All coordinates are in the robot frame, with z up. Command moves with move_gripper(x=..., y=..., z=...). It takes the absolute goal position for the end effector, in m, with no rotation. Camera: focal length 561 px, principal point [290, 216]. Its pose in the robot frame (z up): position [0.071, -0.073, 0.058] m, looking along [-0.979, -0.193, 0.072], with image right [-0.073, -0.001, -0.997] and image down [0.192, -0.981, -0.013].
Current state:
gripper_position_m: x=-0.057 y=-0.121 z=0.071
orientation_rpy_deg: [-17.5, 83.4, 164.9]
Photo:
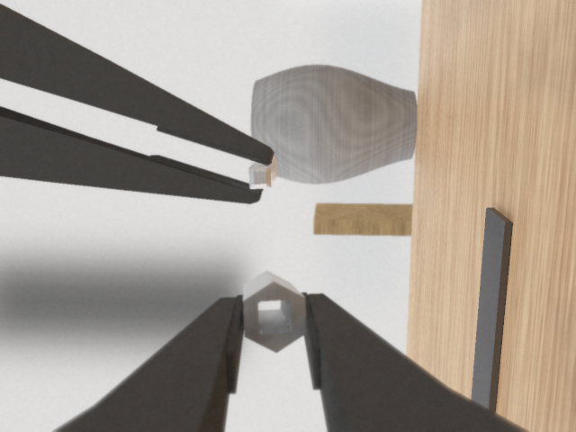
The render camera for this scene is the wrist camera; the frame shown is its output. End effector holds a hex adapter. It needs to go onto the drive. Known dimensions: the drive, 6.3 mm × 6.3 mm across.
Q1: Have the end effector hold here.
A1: move_gripper(x=-0.057, y=-0.121, z=0.071)

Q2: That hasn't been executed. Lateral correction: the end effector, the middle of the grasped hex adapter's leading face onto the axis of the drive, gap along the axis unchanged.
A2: move_gripper(x=-0.059, y=-0.089, z=0.073)
